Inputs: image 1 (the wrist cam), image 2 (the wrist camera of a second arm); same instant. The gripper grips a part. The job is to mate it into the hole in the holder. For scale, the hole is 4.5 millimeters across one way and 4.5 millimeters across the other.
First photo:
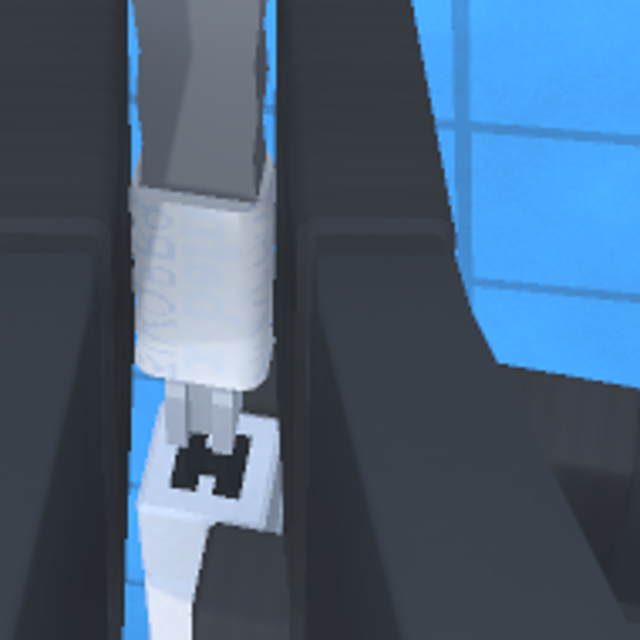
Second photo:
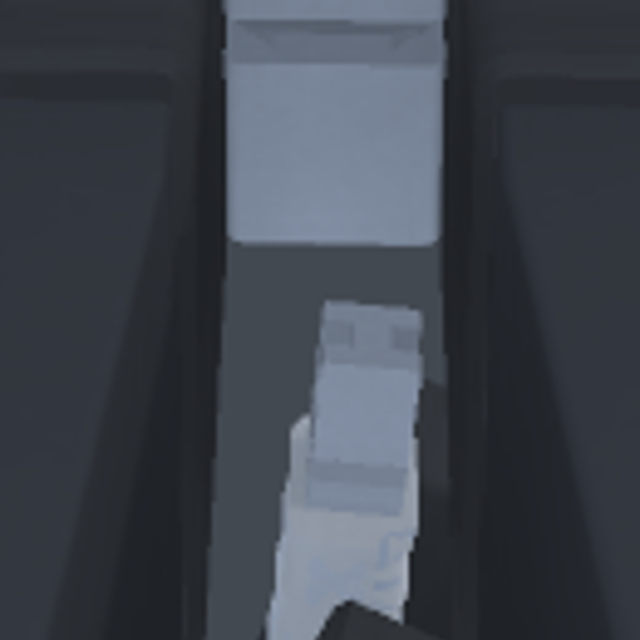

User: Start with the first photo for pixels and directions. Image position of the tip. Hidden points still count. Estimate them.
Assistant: (204, 423)

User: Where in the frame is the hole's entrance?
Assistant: (210, 461)

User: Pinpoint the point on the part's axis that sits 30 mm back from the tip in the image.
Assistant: (202, 80)

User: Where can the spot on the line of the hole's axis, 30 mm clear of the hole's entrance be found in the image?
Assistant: (196, 183)

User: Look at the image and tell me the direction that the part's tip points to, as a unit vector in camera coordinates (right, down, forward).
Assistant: [0.06, 0.74, 0.67]

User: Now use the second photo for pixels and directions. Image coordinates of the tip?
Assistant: (372, 335)

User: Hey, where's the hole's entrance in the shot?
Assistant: (333, 184)

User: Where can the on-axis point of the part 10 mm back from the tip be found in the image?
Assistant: (347, 519)

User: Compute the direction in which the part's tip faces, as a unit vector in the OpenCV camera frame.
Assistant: [0.08, -0.87, -0.49]

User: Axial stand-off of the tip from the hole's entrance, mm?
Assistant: 8 mm

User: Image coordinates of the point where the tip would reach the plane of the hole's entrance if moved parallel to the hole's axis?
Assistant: (374, 187)

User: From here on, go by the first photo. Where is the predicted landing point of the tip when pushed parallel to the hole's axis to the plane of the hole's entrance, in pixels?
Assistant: (208, 484)

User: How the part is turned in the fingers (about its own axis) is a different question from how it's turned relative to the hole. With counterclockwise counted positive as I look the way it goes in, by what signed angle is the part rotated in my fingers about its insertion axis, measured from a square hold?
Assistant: -11°

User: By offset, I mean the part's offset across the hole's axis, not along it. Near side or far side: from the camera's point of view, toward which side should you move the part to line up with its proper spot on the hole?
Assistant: Far side

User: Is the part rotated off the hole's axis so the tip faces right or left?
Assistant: left

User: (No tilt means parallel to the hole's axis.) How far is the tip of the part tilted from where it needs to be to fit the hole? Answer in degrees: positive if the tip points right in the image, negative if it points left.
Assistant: -2°

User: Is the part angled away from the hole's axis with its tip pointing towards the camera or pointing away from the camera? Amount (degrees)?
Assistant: towards, 5 degrees

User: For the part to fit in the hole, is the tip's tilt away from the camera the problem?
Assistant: No
